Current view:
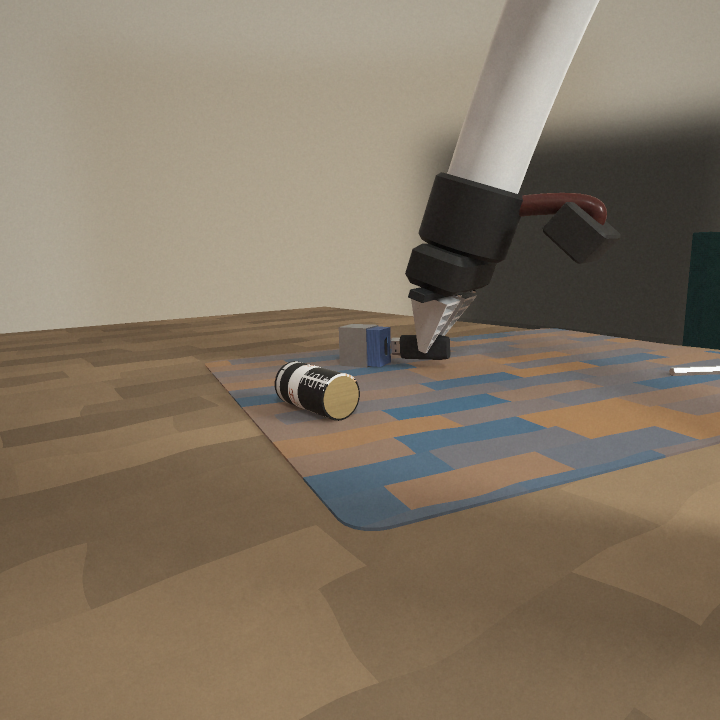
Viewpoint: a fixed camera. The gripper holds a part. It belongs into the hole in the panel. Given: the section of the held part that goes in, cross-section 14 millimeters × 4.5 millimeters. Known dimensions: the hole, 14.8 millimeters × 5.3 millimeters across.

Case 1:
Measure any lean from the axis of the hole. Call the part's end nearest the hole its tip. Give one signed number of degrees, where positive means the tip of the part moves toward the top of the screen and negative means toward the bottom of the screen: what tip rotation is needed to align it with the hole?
2

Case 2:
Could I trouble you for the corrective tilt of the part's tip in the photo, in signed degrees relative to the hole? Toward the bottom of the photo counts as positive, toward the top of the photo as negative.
-2°

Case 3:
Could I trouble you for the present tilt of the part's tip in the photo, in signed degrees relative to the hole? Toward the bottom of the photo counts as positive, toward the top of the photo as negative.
+2°
